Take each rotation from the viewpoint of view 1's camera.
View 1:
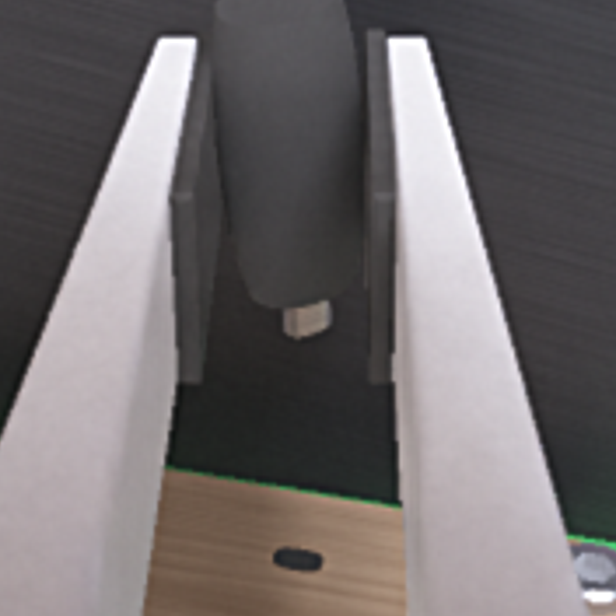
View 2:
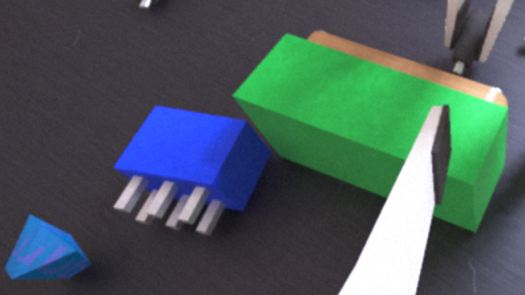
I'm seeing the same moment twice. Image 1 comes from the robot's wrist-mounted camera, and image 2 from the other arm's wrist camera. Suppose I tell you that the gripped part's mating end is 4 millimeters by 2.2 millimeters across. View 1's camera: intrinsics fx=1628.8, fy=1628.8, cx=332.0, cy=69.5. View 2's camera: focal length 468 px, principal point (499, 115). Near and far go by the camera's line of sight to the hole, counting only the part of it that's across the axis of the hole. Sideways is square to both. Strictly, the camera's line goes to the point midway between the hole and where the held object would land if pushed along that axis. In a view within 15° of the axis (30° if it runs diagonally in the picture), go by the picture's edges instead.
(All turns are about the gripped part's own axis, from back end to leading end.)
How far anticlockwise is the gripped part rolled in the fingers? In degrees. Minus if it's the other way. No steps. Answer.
23

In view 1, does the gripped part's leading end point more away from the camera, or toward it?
Away
